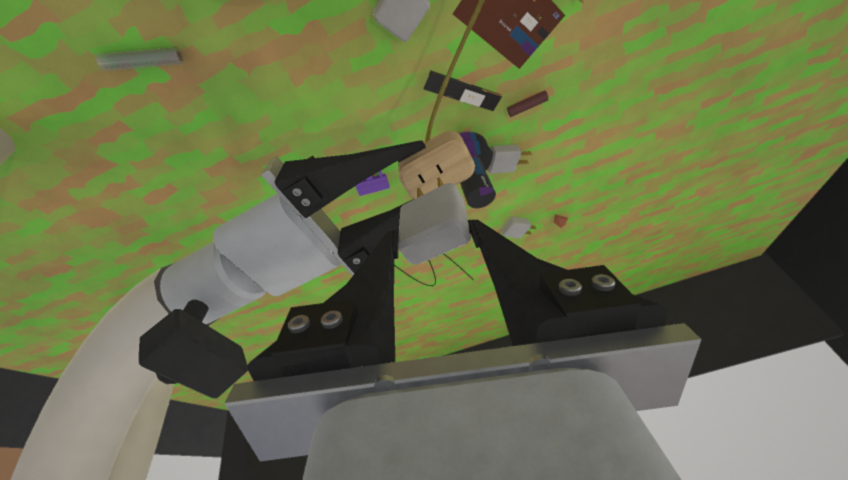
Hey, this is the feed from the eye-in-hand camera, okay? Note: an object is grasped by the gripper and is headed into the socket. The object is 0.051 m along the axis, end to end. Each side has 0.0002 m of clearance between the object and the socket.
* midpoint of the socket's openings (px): (430, 173)
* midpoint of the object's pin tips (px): (430, 186)
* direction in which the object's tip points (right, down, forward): [-0.01, -0.63, 0.78]
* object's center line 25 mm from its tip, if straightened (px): (436, 210)
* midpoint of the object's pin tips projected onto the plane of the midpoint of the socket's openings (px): (426, 167)

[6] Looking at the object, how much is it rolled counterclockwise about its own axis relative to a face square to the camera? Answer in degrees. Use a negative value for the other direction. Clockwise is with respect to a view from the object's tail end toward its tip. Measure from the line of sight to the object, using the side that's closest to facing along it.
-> 26.1

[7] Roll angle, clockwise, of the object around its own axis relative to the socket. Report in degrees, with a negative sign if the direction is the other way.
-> -1.2

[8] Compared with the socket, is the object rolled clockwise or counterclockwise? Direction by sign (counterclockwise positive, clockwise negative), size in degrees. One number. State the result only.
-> 1.2

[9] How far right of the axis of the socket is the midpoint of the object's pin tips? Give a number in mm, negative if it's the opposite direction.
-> -2

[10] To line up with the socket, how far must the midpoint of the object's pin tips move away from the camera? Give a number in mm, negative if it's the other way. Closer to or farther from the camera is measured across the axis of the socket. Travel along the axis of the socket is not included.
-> 5

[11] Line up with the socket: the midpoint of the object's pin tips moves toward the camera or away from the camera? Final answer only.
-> away

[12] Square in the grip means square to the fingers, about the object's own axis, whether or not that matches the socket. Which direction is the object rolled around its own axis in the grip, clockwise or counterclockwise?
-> counterclockwise

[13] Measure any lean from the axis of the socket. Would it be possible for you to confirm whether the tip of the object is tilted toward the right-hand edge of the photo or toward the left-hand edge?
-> It is tilted toward the right-hand edge.

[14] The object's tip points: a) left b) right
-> b
